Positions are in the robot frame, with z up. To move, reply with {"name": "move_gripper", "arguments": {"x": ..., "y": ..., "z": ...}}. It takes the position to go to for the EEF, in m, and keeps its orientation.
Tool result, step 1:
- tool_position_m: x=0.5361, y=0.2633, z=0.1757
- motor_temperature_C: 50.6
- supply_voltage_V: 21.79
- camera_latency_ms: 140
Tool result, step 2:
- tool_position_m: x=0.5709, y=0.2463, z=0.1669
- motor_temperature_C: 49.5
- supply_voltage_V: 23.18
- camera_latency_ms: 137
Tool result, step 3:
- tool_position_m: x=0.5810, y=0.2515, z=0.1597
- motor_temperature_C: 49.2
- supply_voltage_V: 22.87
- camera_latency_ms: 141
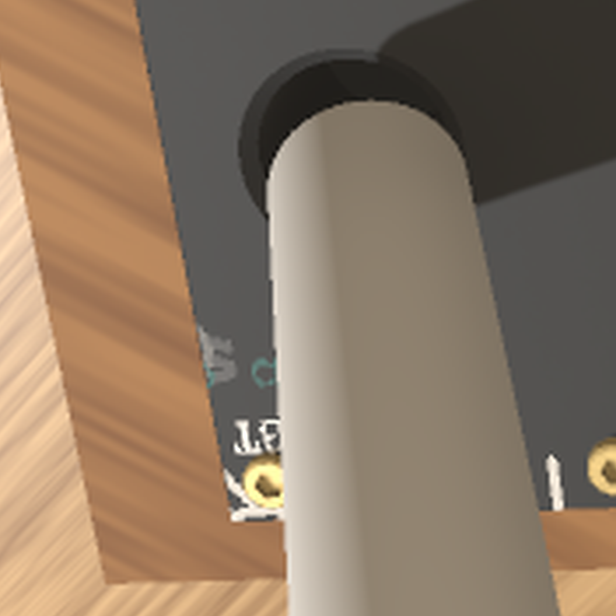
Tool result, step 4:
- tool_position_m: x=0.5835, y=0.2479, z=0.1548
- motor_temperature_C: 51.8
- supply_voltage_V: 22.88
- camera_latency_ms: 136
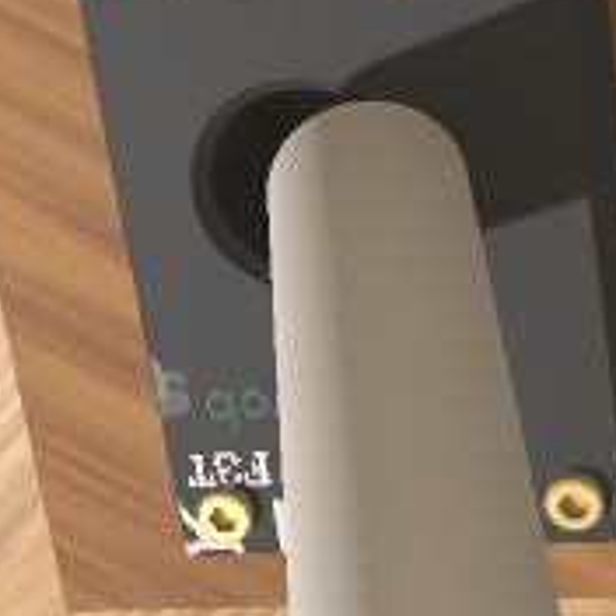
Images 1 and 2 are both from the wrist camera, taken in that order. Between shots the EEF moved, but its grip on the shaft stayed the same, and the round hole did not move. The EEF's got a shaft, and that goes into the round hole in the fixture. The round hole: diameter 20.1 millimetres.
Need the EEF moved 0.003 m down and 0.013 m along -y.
{"name": "move_gripper", "arguments": {"x": 0.5835, "y": 0.2349, "z": 0.1518}}
